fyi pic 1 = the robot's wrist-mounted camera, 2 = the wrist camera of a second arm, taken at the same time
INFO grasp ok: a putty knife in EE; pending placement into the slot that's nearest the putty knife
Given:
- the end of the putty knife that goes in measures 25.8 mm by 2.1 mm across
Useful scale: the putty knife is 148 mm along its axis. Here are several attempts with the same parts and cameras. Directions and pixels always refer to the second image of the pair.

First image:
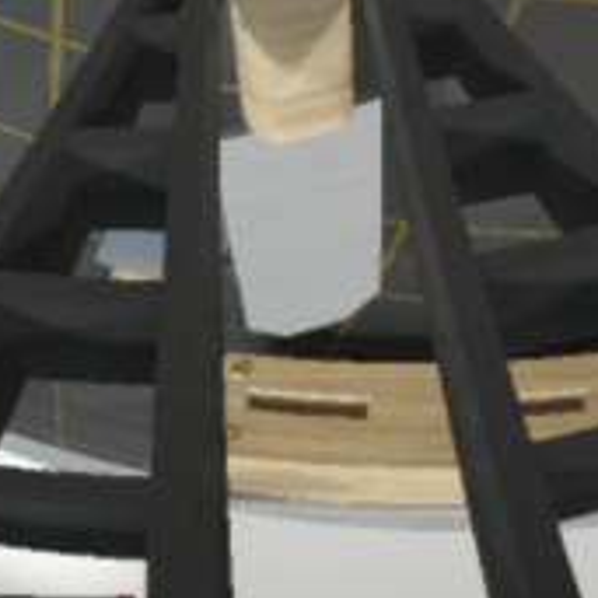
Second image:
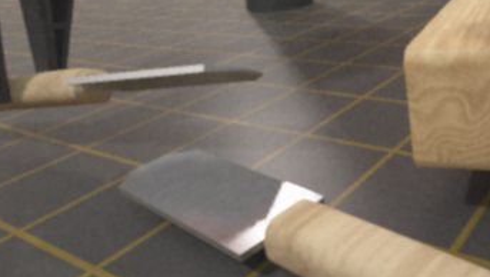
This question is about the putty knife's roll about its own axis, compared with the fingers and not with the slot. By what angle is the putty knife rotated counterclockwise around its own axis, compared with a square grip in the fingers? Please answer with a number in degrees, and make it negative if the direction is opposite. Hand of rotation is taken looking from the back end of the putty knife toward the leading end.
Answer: 16

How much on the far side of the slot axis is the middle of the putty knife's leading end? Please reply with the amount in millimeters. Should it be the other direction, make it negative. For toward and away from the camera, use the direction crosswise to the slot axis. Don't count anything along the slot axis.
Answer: 4.0

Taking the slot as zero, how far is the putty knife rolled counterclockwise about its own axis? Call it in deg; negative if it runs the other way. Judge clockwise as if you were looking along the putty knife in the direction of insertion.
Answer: 27

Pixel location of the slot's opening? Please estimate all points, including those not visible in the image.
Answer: [431, 87]

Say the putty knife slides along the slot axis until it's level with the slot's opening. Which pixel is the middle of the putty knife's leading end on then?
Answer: [434, 71]

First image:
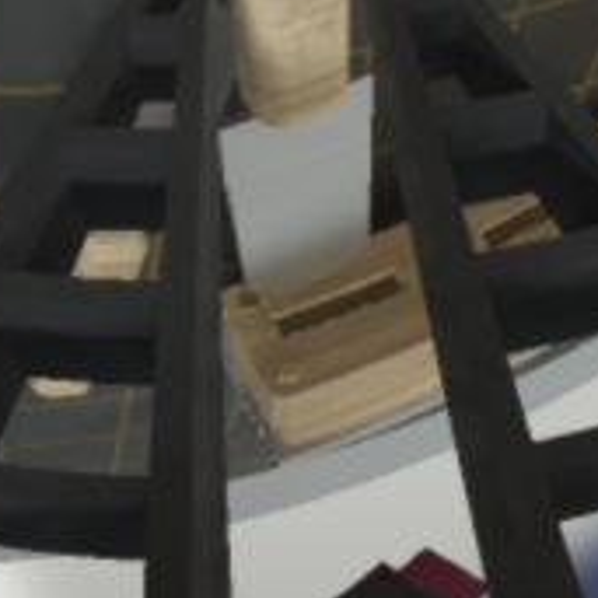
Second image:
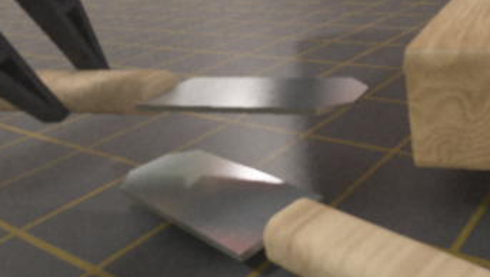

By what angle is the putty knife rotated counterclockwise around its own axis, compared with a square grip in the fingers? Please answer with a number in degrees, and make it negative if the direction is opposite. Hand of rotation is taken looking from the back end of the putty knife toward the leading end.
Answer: 22

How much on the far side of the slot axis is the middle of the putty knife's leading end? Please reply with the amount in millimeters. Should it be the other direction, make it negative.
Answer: -6.2

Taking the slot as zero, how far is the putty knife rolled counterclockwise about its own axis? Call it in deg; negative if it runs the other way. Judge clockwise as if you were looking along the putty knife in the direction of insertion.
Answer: 2

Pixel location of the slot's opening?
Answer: [431, 87]

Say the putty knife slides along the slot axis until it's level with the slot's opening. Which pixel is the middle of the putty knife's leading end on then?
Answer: [425, 96]

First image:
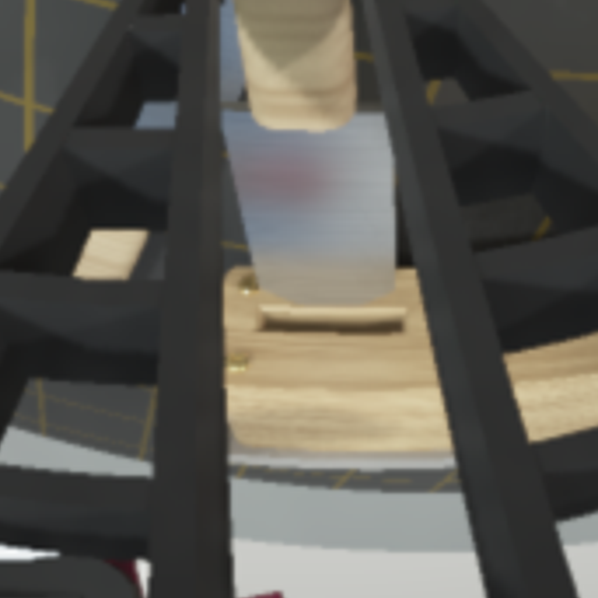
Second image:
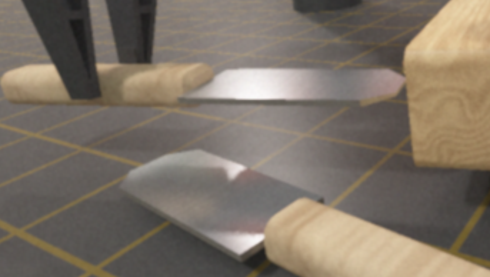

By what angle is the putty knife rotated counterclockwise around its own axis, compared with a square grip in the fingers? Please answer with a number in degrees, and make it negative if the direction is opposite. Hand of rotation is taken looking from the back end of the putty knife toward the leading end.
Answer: -9

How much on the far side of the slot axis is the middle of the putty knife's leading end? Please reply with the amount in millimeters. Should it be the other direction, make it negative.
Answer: 0.0

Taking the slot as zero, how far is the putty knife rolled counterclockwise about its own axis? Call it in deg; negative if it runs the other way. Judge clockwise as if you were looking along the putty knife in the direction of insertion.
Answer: 0

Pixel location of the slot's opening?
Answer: [431, 87]

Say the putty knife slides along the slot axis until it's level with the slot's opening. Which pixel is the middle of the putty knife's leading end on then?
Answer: [431, 86]

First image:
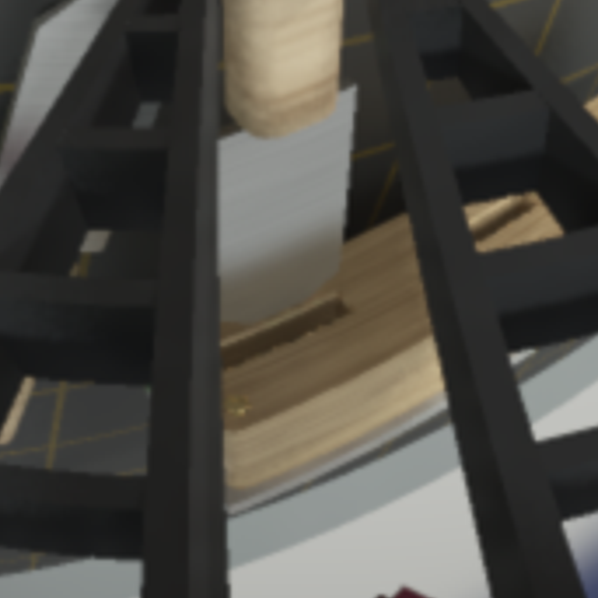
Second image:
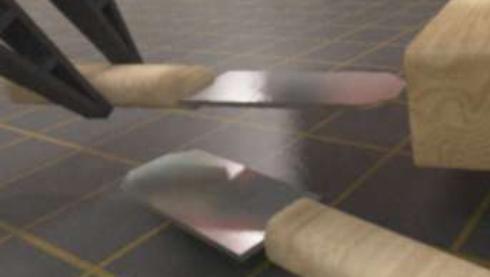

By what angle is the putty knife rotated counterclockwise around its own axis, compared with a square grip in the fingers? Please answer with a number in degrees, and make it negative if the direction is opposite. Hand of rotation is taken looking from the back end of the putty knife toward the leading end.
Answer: 28

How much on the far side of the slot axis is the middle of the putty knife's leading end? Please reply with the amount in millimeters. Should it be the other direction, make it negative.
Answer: -0.2

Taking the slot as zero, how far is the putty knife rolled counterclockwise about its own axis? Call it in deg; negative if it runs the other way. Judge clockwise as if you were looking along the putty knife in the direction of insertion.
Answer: 0

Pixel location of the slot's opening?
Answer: [431, 87]

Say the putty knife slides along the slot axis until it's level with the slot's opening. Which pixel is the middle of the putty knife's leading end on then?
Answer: [431, 91]
